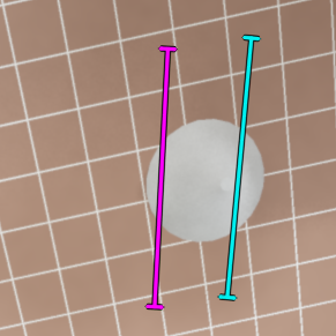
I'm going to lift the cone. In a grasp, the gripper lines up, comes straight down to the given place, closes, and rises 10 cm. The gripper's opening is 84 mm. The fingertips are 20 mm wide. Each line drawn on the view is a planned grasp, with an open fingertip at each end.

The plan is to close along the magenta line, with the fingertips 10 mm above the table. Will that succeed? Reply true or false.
false
